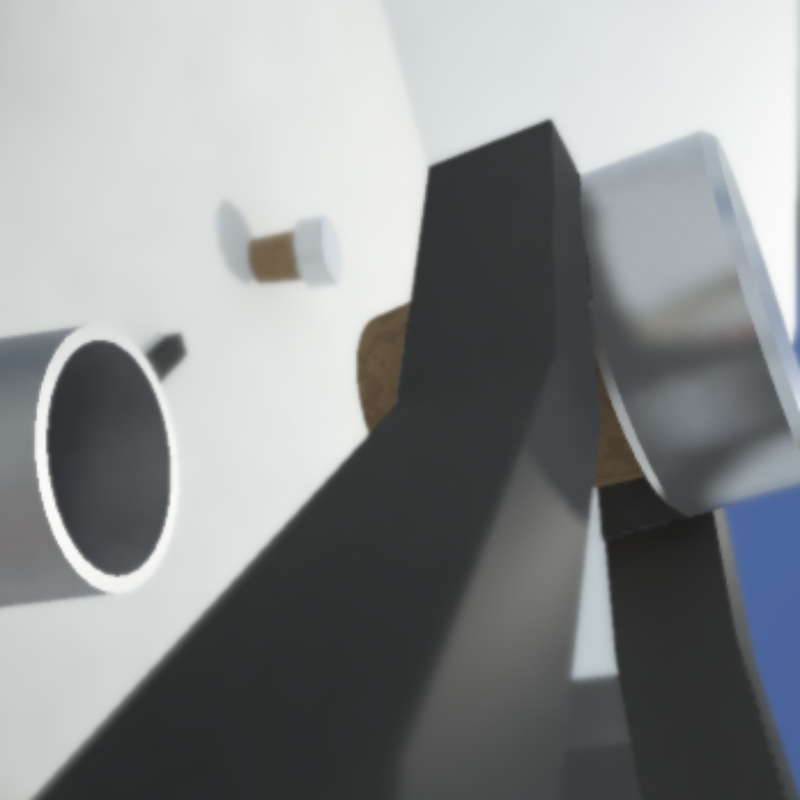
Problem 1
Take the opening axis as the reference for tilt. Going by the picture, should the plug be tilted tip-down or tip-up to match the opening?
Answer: tip-up
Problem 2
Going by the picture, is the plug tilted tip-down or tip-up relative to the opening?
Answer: tip-down
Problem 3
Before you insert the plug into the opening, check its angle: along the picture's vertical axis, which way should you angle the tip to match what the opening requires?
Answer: Up
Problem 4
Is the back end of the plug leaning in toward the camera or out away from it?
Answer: toward
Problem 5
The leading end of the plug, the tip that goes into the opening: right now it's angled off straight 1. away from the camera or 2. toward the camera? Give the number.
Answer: 1
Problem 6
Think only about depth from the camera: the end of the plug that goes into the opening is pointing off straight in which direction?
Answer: Away from the camera
